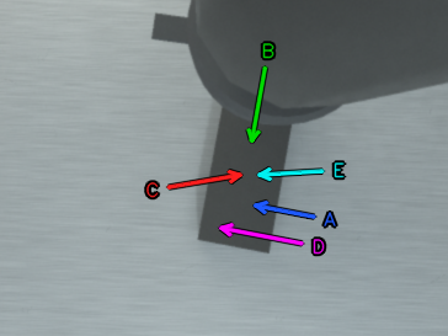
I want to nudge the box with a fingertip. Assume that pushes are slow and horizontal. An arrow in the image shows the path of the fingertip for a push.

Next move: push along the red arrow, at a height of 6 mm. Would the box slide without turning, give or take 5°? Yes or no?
Yes
